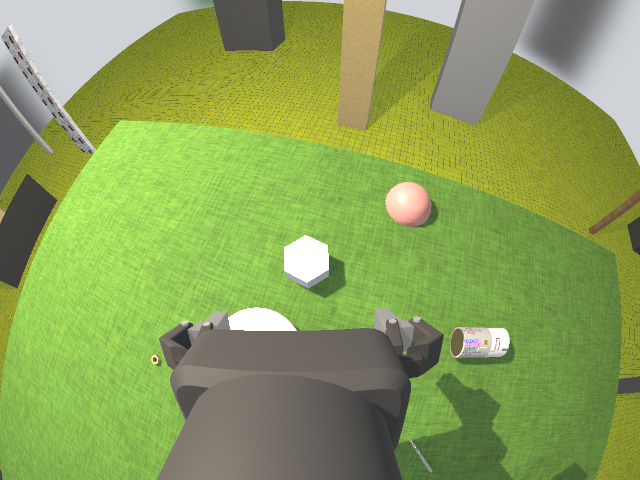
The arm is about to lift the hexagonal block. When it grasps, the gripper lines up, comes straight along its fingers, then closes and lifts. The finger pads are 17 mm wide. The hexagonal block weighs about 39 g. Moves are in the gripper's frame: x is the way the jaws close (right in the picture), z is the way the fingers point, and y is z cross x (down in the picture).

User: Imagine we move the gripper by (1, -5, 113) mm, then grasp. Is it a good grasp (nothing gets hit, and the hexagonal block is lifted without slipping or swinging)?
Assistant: Yes

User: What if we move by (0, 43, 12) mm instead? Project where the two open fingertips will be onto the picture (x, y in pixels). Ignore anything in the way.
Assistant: (242, 362) and (368, 360)

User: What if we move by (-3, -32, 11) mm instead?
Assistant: (223, 273) and (368, 269)
